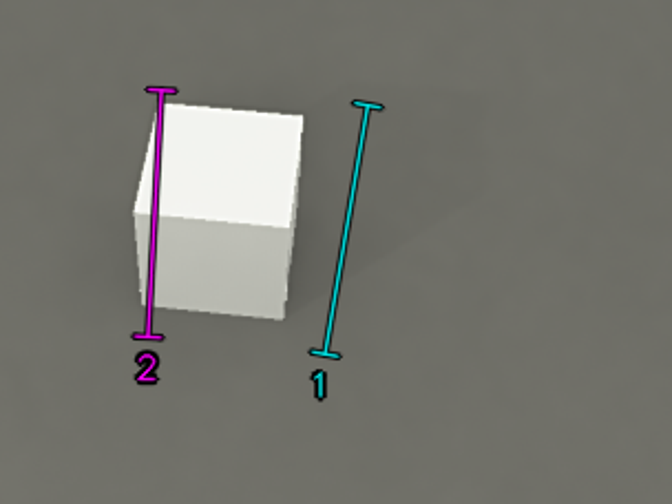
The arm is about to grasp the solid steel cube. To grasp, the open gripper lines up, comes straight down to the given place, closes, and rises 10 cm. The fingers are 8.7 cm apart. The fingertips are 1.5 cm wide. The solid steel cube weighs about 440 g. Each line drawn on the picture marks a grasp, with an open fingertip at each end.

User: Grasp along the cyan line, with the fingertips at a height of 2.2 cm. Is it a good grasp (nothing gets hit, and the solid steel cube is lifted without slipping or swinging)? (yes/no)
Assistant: no
